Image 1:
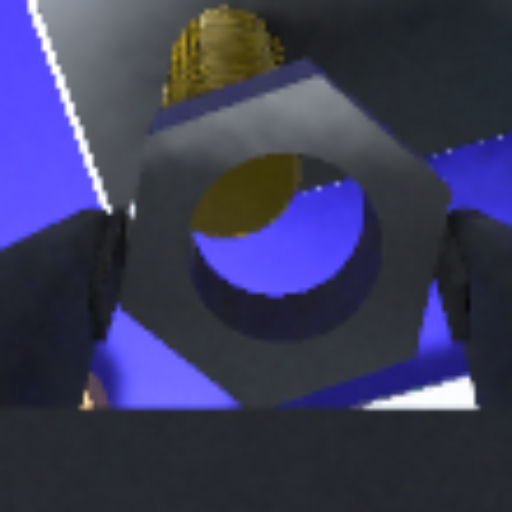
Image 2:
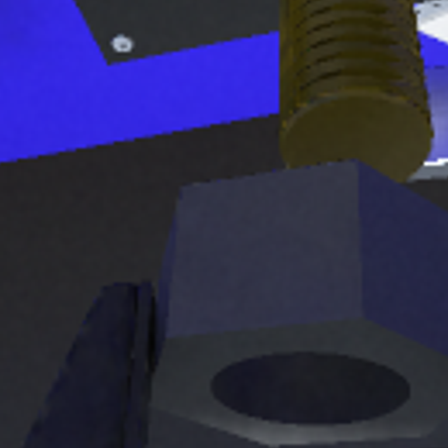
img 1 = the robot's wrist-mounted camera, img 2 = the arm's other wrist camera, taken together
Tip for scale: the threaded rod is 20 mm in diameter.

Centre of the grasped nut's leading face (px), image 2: [309, 247]
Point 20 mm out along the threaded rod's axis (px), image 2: [365, 281]
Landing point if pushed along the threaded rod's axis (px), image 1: [273, 170]
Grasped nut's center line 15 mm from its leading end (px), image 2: [309, 373]
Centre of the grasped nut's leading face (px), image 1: [277, 211]
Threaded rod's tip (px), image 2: [355, 148]
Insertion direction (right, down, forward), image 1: [-0.04, -0.33, 0.94]
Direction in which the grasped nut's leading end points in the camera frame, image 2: [0.05, -0.80, 0.59]
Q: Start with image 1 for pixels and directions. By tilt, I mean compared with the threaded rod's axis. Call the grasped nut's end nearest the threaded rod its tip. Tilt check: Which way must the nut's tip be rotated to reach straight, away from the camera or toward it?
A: The tip must be rotated 7° toward the camera.
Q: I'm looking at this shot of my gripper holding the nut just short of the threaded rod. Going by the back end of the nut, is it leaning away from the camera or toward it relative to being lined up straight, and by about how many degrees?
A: Toward the camera, 7°
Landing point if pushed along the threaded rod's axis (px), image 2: [307, 148]
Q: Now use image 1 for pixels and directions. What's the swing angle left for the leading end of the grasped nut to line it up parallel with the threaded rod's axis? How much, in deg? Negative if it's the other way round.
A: -1
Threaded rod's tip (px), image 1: [226, 171]
